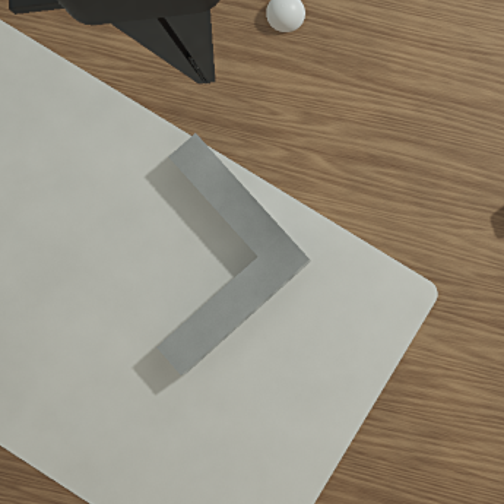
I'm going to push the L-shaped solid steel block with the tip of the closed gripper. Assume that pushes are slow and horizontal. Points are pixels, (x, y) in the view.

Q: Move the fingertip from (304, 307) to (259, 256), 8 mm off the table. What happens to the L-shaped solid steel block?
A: It slides, and turns counterclockwise by about 10° (seen from above).
